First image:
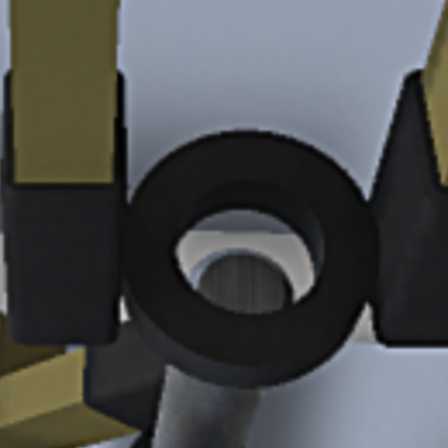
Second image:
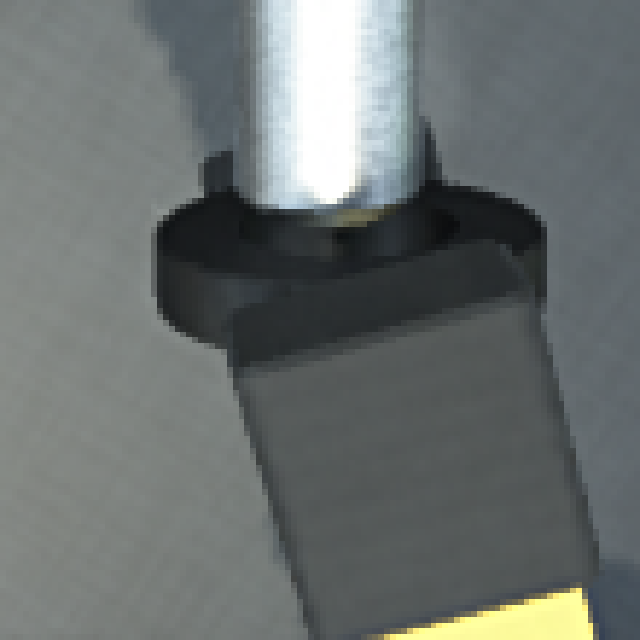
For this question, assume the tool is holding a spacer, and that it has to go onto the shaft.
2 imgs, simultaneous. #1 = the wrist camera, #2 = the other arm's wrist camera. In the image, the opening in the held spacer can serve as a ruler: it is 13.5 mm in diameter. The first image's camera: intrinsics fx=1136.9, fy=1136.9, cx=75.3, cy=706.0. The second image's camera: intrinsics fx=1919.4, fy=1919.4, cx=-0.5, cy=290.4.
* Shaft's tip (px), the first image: (240, 292)
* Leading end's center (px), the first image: (242, 274)
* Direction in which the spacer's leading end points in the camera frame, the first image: [-0.01, 0.18, 0.98]
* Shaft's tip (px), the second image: (328, 206)
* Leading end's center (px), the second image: (347, 225)
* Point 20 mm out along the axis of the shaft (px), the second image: (330, 502)
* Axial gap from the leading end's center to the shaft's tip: 1.3 mm
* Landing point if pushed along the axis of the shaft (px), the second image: (346, 205)
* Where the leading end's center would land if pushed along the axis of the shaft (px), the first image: (240, 281)
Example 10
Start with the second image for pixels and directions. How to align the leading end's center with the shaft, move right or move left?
Left
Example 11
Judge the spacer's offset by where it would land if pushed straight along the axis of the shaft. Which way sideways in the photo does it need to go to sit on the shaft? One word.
left
